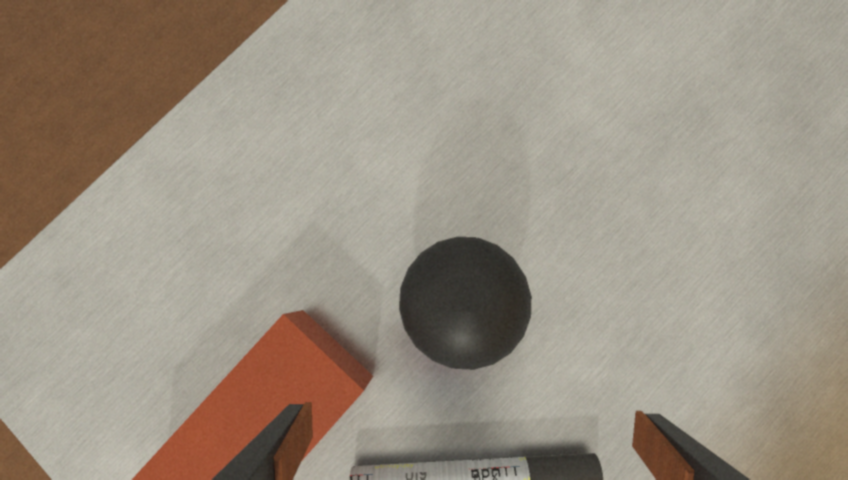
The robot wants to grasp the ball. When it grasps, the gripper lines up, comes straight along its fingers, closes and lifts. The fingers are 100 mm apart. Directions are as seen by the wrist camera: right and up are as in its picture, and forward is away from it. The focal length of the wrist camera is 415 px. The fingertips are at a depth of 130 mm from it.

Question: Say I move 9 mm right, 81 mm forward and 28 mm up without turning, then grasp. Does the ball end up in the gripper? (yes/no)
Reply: yes

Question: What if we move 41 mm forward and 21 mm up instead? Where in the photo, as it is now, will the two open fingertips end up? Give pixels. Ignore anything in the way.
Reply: (339, 326) and (582, 332)
